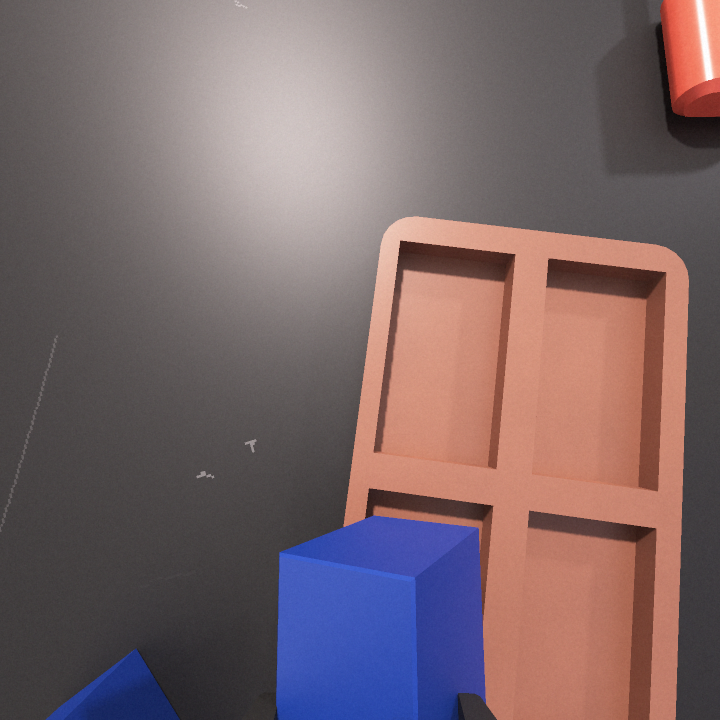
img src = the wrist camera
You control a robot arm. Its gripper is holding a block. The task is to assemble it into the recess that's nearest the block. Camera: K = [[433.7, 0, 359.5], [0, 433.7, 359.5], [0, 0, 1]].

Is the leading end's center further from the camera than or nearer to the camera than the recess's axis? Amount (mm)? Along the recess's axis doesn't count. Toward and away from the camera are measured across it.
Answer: 1 mm nearer

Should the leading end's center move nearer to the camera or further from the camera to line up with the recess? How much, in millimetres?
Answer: 1 mm further

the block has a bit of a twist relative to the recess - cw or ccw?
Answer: ccw

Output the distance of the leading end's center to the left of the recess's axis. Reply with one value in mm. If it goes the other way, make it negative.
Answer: 0

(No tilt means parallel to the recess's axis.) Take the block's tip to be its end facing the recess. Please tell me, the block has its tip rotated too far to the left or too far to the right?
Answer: Too far to the right.

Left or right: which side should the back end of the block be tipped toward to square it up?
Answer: Right

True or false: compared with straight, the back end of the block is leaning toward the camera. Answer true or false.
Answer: true

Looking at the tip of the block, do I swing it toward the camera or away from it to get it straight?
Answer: Toward
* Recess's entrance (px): (417, 618)
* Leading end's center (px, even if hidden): (426, 645)
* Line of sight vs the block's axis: 33 degrees
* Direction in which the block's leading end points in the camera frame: [0.50, 0.12, 0.86]
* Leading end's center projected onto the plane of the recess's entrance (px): (418, 614)
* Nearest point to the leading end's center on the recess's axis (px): (426, 650)
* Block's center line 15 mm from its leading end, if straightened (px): (438, 691)
